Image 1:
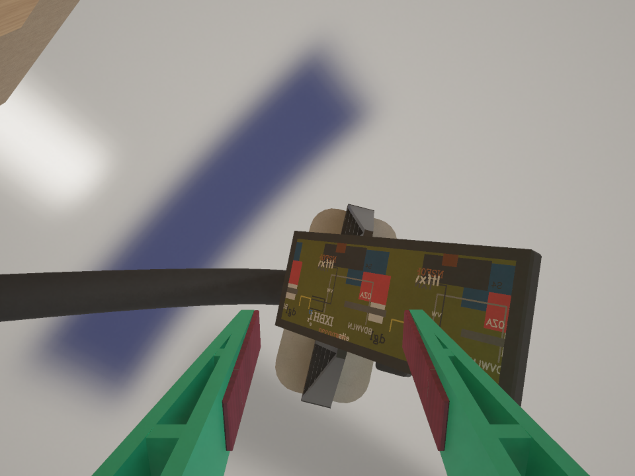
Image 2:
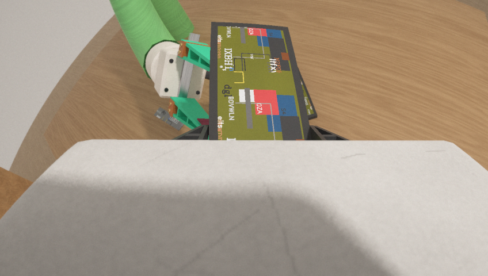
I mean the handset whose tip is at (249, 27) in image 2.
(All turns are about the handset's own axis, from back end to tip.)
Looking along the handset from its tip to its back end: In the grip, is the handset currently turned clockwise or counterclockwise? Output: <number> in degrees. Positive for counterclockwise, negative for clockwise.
+6.8

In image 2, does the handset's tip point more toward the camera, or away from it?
away

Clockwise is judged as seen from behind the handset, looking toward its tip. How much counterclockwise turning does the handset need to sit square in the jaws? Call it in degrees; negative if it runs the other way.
+6.8

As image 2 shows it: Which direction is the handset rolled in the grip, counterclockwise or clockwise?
clockwise

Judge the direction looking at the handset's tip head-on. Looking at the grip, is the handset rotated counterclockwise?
yes
